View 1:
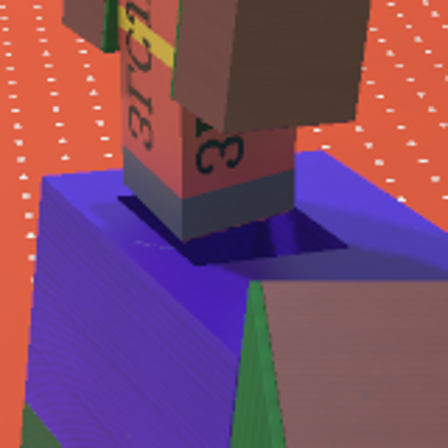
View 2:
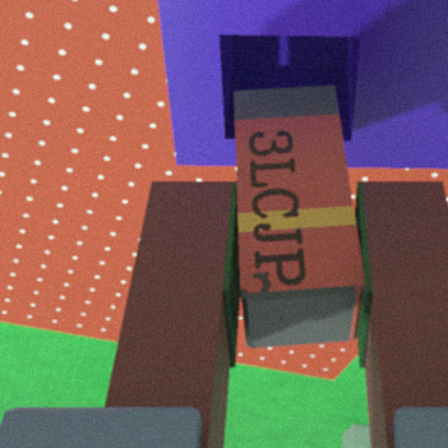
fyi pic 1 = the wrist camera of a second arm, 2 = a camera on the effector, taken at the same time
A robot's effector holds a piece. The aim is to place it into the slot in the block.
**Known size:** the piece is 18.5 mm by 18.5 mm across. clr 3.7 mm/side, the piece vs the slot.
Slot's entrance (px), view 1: (230, 221)
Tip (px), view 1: (207, 201)
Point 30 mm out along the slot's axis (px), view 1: (252, 30)
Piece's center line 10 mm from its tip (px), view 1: (207, 142)
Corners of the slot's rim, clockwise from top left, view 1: (114, 196), (261, 182), (351, 247), (195, 266)
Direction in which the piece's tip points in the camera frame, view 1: [0.05, 0.90, 0.43]
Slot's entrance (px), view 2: (289, 90)
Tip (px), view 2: (284, 117)
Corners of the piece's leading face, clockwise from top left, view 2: (239, 90), (329, 85), (326, 141), (243, 146)
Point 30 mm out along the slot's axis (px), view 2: (287, 206)
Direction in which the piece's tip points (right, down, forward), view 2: [-0.08, -0.74, 0.67]
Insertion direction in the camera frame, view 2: [0.00, -0.62, 0.78]
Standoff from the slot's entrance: 3.4 mm
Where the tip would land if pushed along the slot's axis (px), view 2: (284, 105)
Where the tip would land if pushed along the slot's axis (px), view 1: (205, 222)
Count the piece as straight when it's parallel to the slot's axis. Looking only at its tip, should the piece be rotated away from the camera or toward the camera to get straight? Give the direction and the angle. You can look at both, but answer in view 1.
Toward the camera, 9°
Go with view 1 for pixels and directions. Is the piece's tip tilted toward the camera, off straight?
No.
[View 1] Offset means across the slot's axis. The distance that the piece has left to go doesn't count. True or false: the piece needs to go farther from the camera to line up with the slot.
True
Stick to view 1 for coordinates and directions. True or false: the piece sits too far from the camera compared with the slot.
False
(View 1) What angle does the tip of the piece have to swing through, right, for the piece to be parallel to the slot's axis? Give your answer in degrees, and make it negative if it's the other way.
-5
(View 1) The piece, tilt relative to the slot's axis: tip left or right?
Right
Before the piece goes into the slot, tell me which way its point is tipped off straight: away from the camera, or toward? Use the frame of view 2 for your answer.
Toward
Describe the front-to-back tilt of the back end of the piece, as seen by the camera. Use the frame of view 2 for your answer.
Leaning away from the camera
